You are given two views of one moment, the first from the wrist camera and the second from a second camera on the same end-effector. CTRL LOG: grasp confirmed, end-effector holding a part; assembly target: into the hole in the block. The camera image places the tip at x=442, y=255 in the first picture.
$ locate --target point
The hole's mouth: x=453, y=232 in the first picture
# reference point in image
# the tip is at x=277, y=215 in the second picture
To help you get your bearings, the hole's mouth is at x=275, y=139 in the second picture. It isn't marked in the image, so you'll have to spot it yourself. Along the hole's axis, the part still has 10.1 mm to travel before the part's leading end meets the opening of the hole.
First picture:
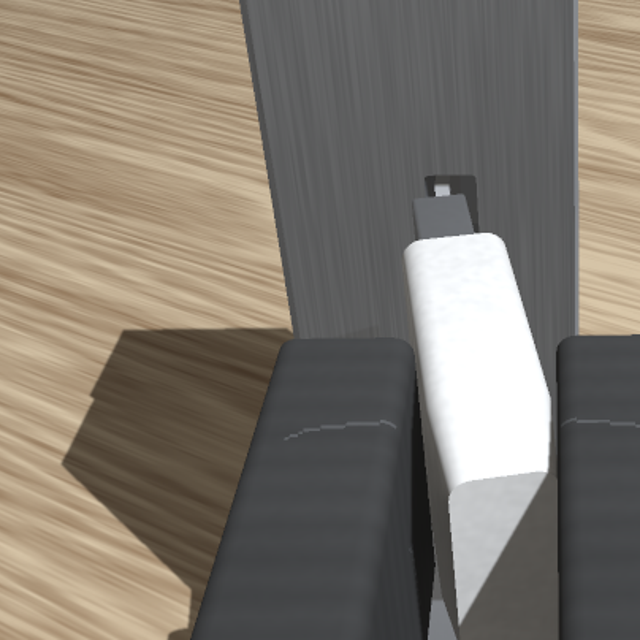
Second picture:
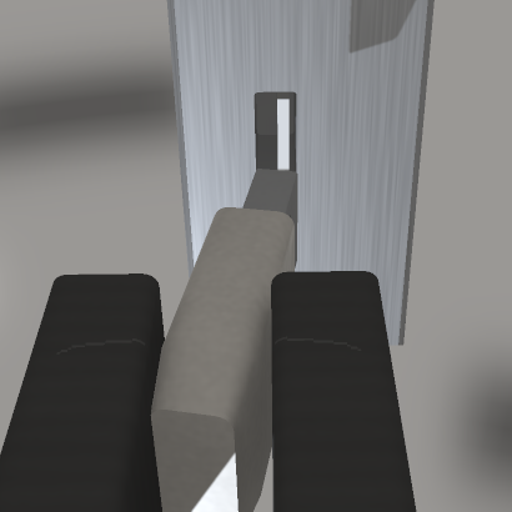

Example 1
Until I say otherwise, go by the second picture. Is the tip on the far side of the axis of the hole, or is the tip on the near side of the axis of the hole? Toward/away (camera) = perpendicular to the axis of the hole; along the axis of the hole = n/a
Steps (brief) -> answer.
The second picture: tip at x=277, y=215, hole at x=275, y=139
The first picture: tip at x=442, y=255, hole at x=453, y=232
Let g be the gap along the axis, d the offset away from the second picture's camera, and s the offset to the right in the second picture
s ≈ 0.0 mm
In the second picture it looks 8.3 mm out along the axis: 0.5 g + 0.87 d = 8.3
In the first picture it looks 2.1 mm out along the axis: 0.52 g - 0.84 d + 0.15 s = 2.1
Solving: g = 10.1 mm, d = 3.7 mm
So: far side
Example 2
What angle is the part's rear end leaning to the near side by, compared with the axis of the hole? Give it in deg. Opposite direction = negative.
0
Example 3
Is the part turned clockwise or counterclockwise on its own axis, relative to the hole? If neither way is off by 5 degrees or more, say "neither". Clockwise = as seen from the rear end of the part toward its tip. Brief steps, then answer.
Across its tip, its midline runs from x=257, y=213 to x=297, y=216
Matched to the hole, that would run from x=257, y=213 to x=297, y=216
So it's rolled about 0°
So: neither
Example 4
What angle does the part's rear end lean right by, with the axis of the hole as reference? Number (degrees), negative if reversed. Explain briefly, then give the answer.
Tip at x=277, y=215
30 mm back along its center line: x=216, y=416
If it were straight, that would be at x=281, y=418
The difference has a component of 65.1 px left
At about 11.91 px/mm, that's 65.1 / 11.91 = 5.5 mm
Its rear end leans asin(5.5 / 30) = 11° that way, so its tip points right
So: -11
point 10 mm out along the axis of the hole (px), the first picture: x=446, y=290
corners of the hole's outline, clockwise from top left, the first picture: x=423, y=175, x=475, y=174, x=482, y=285, x=433, y=286
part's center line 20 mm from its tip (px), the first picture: x=472, y=398
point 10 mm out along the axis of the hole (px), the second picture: x=276, y=185
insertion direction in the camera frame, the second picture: [0.01, -0.56, 0.83]
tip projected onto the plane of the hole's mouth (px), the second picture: x=276, y=166
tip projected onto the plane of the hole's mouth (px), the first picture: x=450, y=197
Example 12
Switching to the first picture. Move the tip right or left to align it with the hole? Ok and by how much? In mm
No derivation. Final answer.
0.7 mm right
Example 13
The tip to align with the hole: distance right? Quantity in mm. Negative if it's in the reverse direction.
0.7
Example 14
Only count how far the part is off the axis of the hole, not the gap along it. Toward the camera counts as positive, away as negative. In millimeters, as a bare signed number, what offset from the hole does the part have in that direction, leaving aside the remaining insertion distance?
3.7
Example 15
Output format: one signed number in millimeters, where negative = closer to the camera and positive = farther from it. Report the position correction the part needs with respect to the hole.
3.7
